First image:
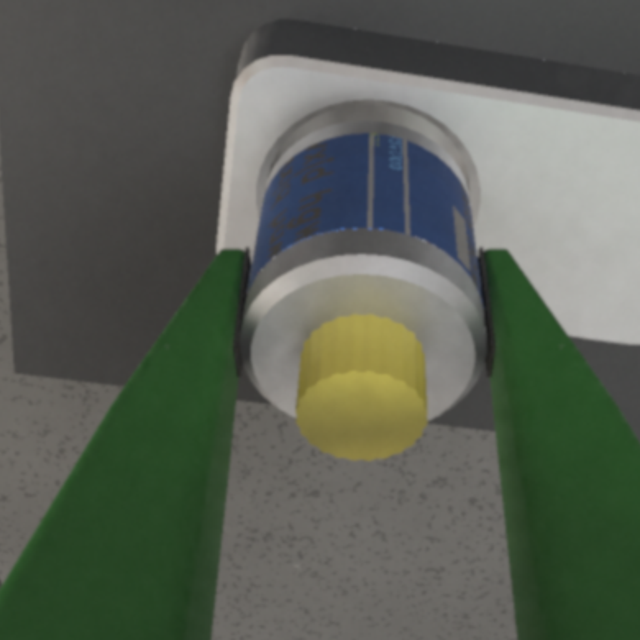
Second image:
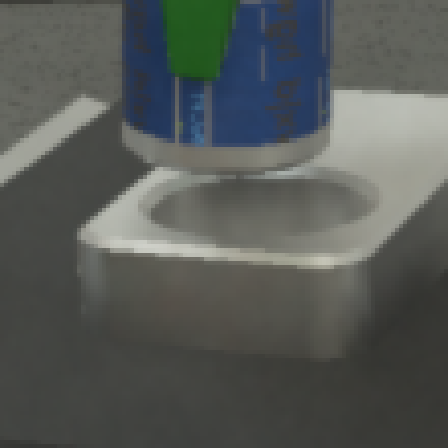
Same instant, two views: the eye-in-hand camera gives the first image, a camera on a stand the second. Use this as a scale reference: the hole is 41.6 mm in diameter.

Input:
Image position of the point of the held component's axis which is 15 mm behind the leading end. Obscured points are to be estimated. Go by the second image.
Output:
(226, 69)

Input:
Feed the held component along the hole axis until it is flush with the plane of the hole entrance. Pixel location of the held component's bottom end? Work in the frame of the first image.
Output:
(366, 176)

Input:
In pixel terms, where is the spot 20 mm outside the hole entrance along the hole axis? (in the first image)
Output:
(368, 259)

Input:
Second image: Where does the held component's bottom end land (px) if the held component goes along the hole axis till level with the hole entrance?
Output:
(228, 199)

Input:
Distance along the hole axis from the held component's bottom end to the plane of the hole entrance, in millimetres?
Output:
10.6 mm

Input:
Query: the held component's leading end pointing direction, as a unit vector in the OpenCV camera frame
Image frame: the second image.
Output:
[0.00, 0.96, 0.29]

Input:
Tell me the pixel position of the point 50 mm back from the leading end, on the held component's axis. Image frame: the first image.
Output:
(361, 397)

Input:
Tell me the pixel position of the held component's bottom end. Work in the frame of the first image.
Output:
(366, 204)

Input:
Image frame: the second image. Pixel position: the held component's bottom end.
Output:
(226, 145)

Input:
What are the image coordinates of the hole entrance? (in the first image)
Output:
(368, 201)

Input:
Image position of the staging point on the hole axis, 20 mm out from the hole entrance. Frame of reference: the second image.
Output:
(255, 97)

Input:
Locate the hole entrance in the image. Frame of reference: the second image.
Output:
(259, 199)

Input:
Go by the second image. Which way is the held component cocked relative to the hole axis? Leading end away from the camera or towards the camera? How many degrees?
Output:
away, 1 degree

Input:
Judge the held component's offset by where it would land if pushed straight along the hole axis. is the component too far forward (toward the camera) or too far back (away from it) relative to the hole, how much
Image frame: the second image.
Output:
too far back, 0.8 mm

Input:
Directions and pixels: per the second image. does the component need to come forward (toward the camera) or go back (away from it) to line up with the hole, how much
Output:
forward, 0.8 mm

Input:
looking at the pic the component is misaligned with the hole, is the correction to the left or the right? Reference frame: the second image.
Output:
to the right

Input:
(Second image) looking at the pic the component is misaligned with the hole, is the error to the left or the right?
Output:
to the left
